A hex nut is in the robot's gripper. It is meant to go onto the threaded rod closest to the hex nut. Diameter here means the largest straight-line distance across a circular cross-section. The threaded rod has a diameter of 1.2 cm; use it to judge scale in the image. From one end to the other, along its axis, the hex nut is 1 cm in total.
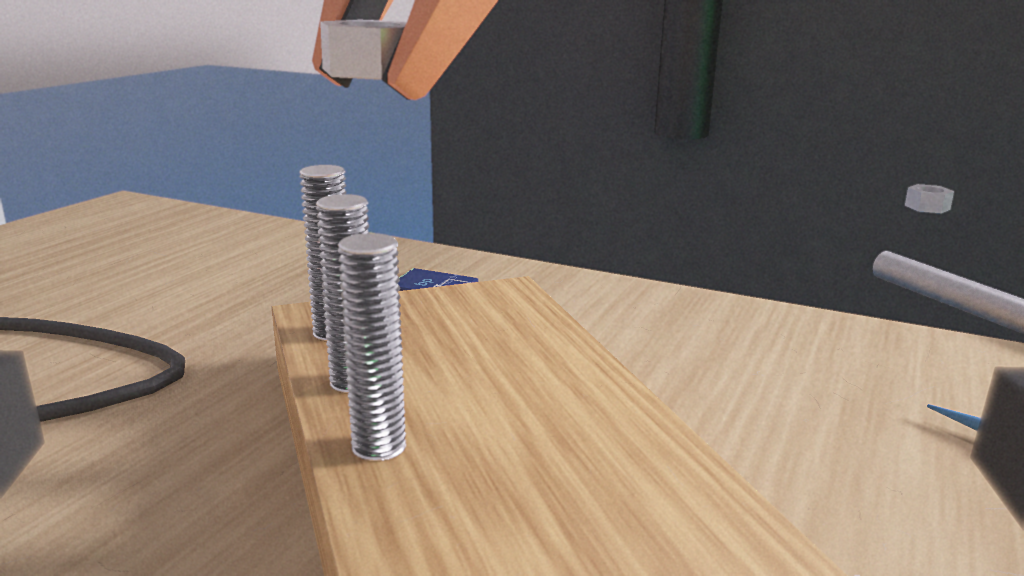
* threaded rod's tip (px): [341, 200]
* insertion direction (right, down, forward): [-0.01, 0.93, 0.37]
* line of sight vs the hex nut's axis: 82°
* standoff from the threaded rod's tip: 29 mm
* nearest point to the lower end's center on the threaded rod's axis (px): [333, 71]
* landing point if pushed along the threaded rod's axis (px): [377, 201]

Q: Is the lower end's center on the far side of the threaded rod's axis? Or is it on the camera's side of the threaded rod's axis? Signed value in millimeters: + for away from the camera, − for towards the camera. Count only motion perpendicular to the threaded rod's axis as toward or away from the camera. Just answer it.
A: -2

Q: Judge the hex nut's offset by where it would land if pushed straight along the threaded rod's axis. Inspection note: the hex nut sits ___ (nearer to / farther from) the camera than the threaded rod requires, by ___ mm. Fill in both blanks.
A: Nearer to, 2 mm
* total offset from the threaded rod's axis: 8 mm
